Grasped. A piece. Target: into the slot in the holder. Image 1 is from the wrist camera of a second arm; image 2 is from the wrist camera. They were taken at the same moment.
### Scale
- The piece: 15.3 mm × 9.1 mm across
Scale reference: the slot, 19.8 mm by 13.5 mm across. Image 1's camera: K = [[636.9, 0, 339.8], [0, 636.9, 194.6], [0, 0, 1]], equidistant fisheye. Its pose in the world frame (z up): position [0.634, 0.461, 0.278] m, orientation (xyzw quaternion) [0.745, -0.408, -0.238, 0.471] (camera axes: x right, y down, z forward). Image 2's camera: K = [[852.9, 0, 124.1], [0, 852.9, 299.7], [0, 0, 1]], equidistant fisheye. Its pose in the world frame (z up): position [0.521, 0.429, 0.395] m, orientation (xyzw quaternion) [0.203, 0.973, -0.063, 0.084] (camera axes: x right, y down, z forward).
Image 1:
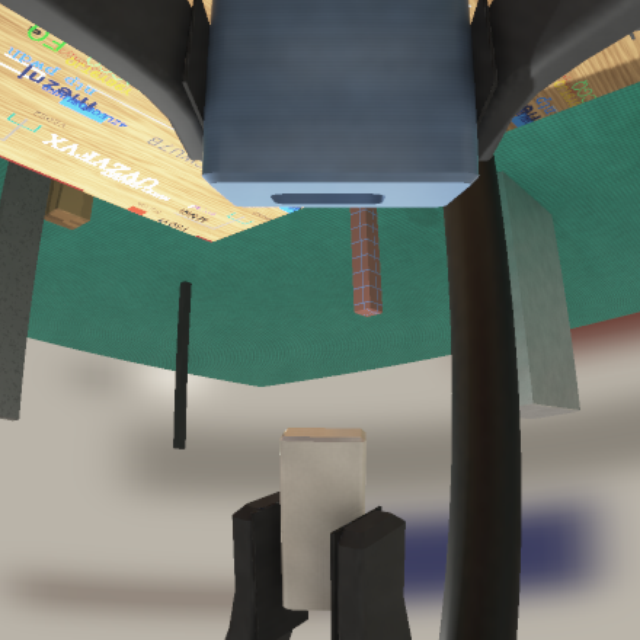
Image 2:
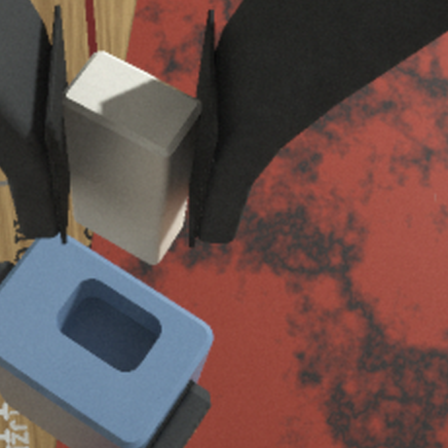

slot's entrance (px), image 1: (328, 199)
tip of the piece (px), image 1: (323, 432)
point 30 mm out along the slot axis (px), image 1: (328, 370)
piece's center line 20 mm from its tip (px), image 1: (323, 532)
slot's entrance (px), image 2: (108, 324)
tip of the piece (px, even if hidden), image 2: (128, 221)
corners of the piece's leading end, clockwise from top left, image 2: (103, 182), (179, 224), (153, 263), (77, 219)
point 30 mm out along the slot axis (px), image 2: (106, 271)
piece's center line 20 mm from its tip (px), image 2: (129, 160)
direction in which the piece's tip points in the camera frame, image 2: [-0.01, 0.33, 0.95]
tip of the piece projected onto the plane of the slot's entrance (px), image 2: (125, 308)
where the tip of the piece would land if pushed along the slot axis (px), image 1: (323, 203)
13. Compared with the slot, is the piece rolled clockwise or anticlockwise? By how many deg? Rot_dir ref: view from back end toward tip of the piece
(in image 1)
anticlockwise, 2°
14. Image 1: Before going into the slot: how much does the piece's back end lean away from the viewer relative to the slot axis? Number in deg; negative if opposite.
0
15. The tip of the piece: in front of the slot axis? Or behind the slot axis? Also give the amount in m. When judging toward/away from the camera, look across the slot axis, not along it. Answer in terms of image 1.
behind, 0.005 m
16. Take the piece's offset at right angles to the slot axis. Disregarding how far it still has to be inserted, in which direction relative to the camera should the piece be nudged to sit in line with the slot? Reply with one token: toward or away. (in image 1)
toward
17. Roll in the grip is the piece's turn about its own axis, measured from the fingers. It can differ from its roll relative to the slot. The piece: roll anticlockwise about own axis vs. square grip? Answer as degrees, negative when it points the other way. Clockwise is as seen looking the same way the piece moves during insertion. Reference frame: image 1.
-30
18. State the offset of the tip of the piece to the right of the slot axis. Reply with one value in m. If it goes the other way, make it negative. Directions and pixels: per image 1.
-0.001
